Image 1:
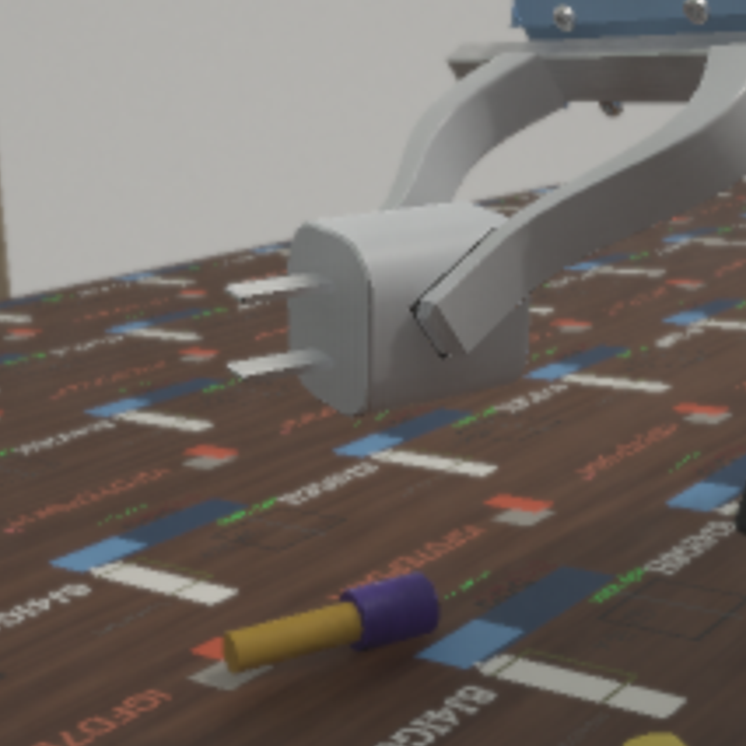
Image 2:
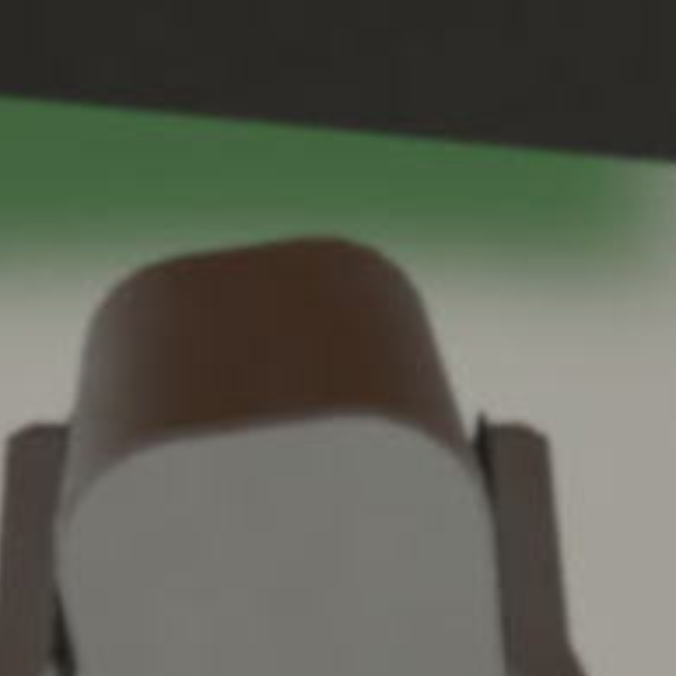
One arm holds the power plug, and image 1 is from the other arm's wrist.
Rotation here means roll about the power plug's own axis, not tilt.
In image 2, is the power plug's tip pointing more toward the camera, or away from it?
Away

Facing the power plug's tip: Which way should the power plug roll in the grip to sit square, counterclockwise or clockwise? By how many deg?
Counterclockwise, 8 degrees

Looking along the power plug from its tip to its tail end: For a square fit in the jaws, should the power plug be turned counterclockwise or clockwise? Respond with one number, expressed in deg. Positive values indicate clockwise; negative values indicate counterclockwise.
-8

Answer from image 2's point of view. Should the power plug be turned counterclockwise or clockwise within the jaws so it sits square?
Clockwise

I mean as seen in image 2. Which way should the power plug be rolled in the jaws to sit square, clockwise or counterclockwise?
Clockwise
